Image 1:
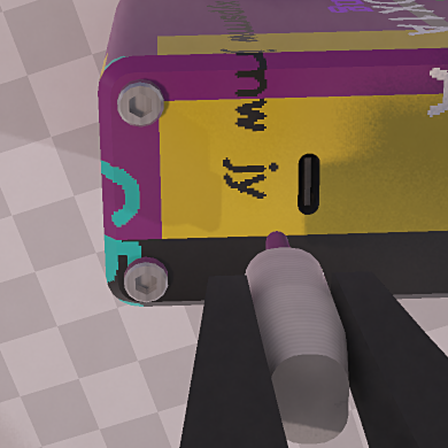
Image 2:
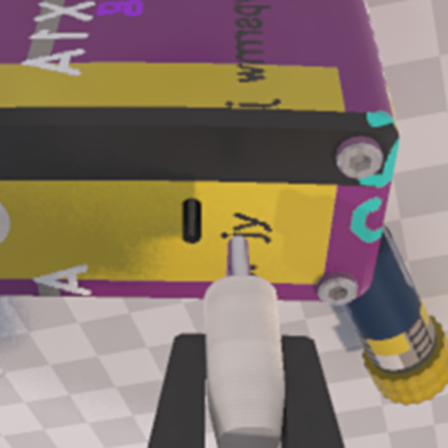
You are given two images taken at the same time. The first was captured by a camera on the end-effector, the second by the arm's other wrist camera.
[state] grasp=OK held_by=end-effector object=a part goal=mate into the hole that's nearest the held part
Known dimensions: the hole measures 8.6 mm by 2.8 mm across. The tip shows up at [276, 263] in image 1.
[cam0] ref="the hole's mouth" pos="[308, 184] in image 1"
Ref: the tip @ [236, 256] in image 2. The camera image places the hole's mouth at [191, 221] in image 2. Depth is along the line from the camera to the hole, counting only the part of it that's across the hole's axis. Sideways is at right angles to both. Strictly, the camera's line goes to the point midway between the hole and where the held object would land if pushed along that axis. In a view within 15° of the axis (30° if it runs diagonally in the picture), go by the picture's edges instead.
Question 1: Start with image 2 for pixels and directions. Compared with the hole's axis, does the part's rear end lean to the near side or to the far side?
far side
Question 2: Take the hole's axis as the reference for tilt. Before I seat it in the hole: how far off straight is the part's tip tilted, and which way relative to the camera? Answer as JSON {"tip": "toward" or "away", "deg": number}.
{"tip": "toward", "deg": 5}
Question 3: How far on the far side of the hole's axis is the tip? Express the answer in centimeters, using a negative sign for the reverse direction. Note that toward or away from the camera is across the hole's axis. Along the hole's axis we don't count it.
-0.46
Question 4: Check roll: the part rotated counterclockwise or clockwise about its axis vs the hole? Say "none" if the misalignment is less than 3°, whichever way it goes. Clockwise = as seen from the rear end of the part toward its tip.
none
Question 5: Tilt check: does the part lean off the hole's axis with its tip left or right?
left
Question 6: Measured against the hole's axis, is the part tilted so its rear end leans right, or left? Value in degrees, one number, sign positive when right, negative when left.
2
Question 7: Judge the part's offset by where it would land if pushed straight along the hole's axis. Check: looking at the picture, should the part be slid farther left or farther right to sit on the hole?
Farther left
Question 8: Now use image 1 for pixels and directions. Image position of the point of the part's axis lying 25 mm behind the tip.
[306, 387]
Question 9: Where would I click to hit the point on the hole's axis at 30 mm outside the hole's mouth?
[367, 316]
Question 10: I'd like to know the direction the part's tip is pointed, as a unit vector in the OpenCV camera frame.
[0.02, -0.15, 0.99]
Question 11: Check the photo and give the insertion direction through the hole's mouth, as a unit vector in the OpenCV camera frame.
[-0.02, -0.23, 0.97]
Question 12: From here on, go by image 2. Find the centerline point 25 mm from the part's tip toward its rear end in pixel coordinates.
[248, 431]
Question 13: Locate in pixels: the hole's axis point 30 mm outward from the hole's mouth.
[186, 397]
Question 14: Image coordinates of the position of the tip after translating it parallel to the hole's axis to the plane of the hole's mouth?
[235, 196]
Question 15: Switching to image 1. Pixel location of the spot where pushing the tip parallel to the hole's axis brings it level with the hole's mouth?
[263, 219]
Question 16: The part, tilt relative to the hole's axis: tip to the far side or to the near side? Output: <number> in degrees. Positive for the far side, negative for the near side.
6
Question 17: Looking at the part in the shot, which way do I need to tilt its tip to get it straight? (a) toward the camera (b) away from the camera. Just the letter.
a
